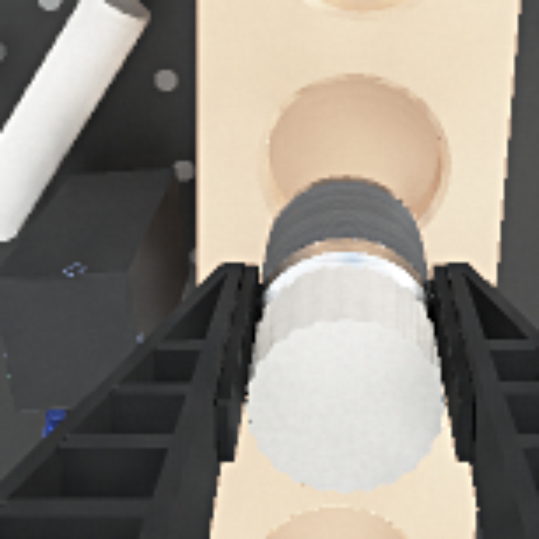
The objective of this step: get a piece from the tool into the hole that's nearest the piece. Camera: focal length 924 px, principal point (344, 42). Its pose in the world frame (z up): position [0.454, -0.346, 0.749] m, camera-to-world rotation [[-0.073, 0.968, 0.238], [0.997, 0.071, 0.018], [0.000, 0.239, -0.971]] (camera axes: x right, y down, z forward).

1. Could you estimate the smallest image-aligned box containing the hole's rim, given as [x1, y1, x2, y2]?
[264, 81, 443, 249]
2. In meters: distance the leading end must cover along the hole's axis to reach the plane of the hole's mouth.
0.0133 m
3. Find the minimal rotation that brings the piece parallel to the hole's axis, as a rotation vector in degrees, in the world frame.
[0, 0, 0]
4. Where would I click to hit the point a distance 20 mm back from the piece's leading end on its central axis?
(345, 312)
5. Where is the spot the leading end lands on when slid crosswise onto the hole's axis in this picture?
(354, 200)
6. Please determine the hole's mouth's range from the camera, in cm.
15.1 cm
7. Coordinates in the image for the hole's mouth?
(353, 167)
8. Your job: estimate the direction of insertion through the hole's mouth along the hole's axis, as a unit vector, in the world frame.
[0.00, 0.00, -1.00]
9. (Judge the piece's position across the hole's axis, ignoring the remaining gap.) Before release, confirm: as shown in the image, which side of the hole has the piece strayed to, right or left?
Left
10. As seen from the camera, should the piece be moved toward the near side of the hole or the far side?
near
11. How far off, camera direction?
6.6 mm too far from the camera.
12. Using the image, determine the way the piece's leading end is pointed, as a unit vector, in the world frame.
[-0.01, 0.00, -1.00]
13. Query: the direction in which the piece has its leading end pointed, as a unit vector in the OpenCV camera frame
[0.00, -0.24, 0.97]
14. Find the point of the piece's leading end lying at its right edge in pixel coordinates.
(407, 240)
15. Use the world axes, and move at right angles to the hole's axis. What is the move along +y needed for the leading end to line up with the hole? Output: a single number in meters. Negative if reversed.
0.0010
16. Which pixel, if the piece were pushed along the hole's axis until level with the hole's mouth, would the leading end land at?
(344, 205)
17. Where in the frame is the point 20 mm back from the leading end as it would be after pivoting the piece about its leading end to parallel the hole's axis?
(345, 311)
